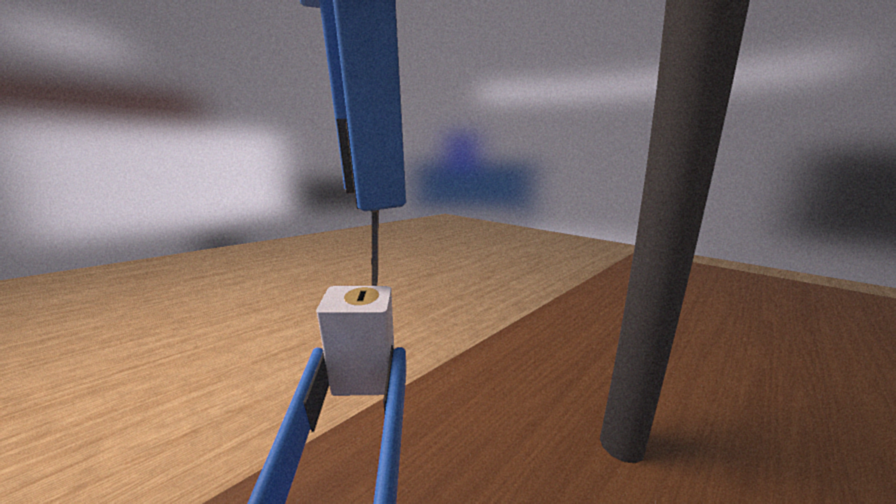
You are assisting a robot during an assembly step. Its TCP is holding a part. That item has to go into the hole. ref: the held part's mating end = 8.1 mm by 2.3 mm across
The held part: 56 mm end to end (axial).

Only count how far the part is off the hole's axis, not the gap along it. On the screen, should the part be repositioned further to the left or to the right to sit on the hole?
It should be repositioned further to the left.

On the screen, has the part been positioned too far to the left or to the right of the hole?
It has been positioned too far to the right.

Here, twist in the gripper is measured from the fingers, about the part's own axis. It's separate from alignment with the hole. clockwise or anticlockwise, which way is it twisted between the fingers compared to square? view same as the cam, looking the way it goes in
clockwise

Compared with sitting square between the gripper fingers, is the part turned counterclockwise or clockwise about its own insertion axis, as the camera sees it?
Clockwise

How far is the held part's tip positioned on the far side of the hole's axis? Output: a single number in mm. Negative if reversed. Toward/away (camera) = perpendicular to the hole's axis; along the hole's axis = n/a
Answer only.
7.7

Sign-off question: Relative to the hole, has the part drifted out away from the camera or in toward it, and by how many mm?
Out away from the camera, 7.7 mm

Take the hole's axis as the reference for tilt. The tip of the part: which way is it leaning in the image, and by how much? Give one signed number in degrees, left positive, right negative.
4°

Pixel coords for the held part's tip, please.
(374, 284)

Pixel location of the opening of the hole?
(361, 295)

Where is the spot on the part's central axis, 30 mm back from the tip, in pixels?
(375, 217)

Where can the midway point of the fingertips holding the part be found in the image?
(373, 198)

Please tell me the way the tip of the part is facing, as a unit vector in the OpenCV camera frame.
[-0.09, 0.92, 0.37]

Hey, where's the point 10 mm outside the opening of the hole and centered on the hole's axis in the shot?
(359, 274)

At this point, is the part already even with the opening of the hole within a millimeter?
yes

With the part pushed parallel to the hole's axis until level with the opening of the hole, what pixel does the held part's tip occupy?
(374, 285)

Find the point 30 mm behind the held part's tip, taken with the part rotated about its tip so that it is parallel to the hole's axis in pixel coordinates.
(369, 218)
